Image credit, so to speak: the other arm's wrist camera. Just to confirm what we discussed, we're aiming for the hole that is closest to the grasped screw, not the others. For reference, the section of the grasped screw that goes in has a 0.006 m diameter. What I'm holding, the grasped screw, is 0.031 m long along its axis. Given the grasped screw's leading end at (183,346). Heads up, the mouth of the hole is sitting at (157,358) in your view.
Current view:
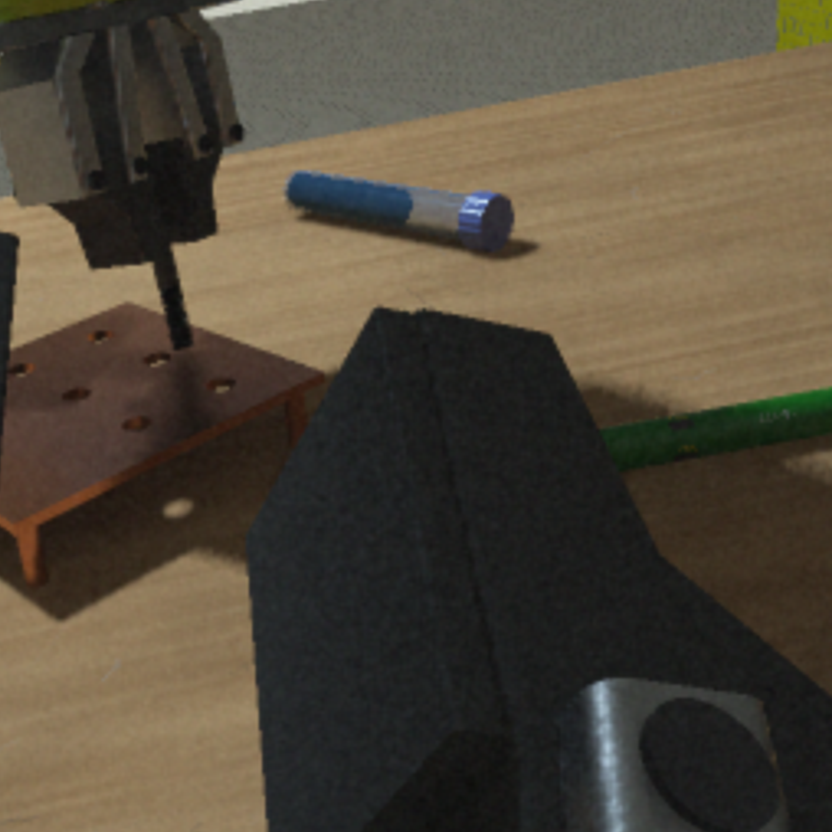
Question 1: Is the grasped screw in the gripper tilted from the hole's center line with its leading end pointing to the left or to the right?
right

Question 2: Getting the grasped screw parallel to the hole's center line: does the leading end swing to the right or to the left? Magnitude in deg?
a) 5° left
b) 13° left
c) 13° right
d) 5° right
a

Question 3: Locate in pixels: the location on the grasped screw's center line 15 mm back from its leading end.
(169,288)

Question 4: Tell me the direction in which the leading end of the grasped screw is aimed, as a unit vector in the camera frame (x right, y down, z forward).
[0.23, 0.96, 0.17]

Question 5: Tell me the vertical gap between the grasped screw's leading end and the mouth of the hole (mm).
2.2

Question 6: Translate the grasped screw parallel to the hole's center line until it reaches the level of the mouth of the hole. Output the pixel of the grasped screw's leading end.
(184,354)

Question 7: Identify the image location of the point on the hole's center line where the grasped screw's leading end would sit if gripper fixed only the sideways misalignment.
(155,350)
